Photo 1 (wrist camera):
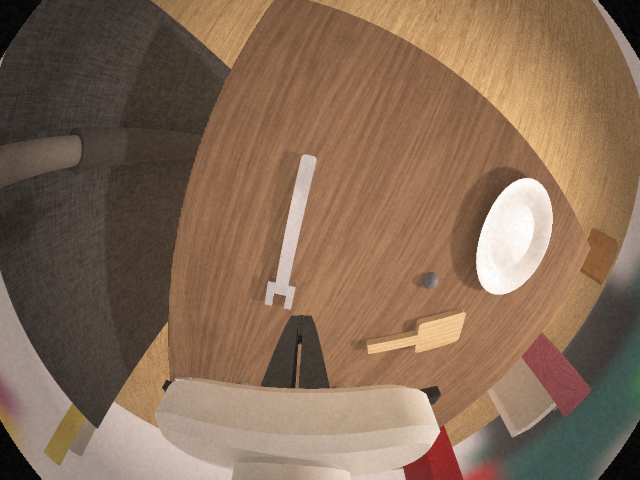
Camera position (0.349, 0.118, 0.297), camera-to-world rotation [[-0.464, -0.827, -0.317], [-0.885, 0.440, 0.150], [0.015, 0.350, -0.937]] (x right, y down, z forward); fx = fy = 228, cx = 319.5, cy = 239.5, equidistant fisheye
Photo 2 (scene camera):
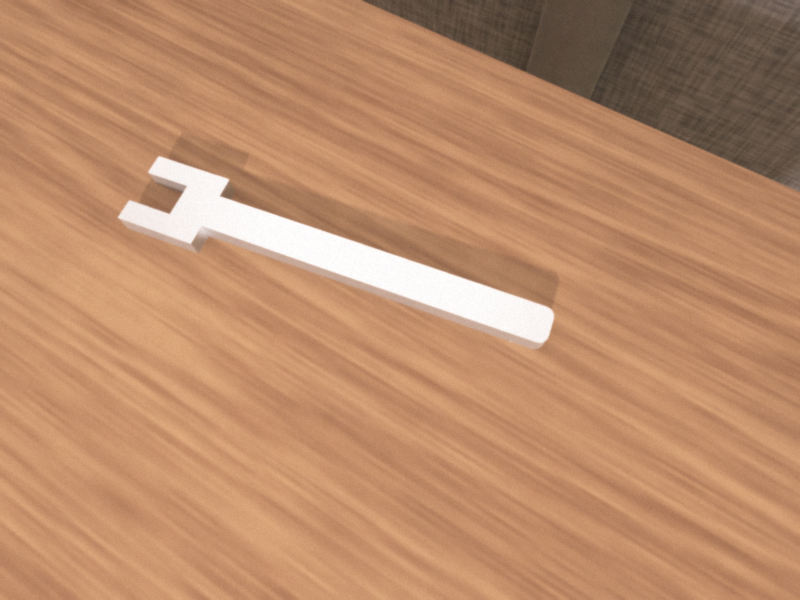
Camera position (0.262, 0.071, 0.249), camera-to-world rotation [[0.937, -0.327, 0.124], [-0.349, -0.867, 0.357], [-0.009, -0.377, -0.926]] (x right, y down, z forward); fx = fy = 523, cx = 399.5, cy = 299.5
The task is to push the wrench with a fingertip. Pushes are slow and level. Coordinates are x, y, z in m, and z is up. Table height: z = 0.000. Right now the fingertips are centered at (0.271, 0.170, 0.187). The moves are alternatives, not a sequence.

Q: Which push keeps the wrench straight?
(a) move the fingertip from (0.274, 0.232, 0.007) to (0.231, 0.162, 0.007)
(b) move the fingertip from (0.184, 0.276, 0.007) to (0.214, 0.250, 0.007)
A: (b)

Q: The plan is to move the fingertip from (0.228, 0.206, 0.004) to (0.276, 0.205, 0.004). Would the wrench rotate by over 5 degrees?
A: No.

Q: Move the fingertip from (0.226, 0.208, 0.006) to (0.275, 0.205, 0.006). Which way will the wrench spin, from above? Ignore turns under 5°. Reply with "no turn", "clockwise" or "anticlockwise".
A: no turn
